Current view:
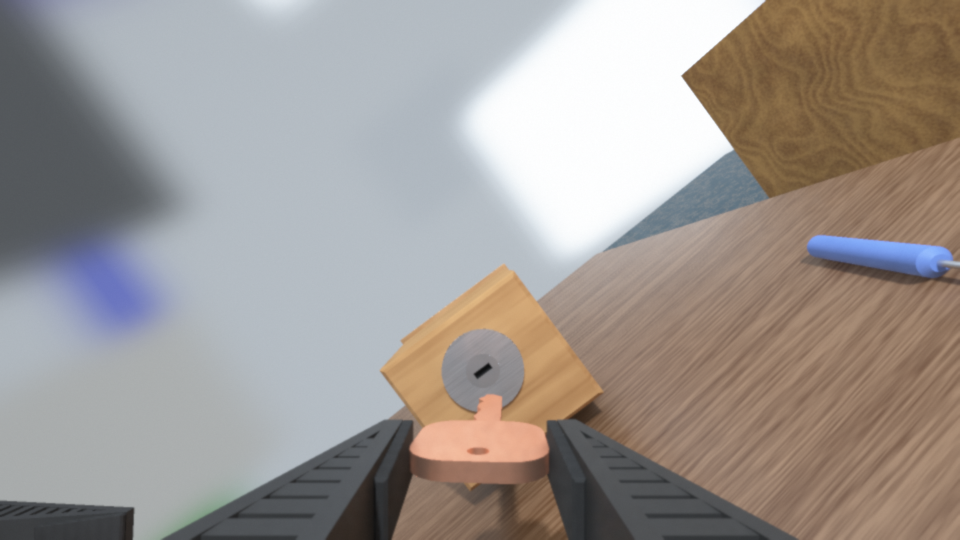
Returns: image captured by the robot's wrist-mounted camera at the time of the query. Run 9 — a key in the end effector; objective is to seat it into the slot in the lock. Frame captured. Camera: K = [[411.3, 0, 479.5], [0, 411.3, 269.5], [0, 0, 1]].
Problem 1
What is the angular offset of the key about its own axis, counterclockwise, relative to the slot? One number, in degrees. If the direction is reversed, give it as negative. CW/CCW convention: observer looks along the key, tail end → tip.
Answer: -37
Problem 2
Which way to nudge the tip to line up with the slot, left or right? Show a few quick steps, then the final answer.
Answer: Tip at (490, 398), slot at (482, 370)
Gap along the axis ≈ 33.5 mm
Pushed straight in, it lands at (487, 370)
Its miss has a component of 4.4 px right
Scale that way ≈ 2.59 px/mm
Offset = 4.4 / 2.59 = 1.7 mm
=> Left
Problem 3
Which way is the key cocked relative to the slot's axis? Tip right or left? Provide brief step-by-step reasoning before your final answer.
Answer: Tip at (490, 398)
50 mm back along its center line: (479, 455)
If it were straight, that would be at (499, 487)
The difference has a component of 20.3 px left
At about 5.45 px/mm, that's 20.3 / 5.45 = 3.7 mm
Its tail end leans asin(3.7 / 50) = 4° that way, so its tip points right
=> Right
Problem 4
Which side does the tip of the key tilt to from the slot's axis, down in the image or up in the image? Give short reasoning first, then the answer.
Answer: Tip at (490, 398)
50 mm back along its center line: (479, 455)
If it were straight, that would be at (499, 487)
The difference has a component of 30.4 px up in the image
At about 5.42 px/mm, that's 30.4 / 5.42 = 5.6 mm
Its tail end leans asin(5.6 / 50) = 6° that way, so its tip points down in the image
=> Down
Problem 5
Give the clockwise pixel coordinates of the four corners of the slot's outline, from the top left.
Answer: (473, 373), (488, 362), (492, 367), (477, 379)
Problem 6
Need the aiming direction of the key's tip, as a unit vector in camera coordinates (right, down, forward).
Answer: [0.07, 0.10, 0.99]
